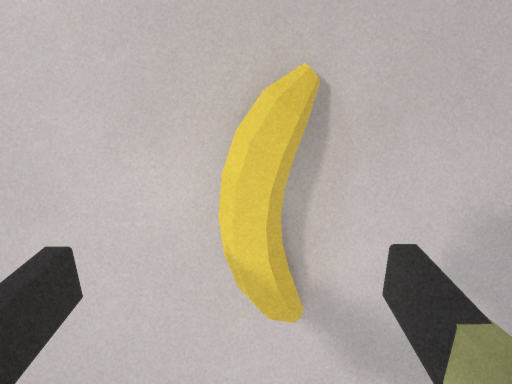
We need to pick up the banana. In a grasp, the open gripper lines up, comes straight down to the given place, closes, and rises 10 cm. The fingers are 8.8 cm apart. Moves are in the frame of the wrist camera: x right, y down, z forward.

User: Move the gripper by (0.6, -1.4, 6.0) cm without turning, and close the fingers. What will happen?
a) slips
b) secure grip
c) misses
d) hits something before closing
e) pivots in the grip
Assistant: b

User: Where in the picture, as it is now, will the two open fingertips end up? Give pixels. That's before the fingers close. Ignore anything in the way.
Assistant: (161, 210) and (346, 209)

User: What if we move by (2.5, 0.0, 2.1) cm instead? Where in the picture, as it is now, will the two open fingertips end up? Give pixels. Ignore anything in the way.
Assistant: (182, 257) and (432, 256)

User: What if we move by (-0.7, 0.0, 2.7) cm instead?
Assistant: (99, 254) and (337, 253)

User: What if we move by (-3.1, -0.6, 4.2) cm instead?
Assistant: (61, 233) and (271, 231)
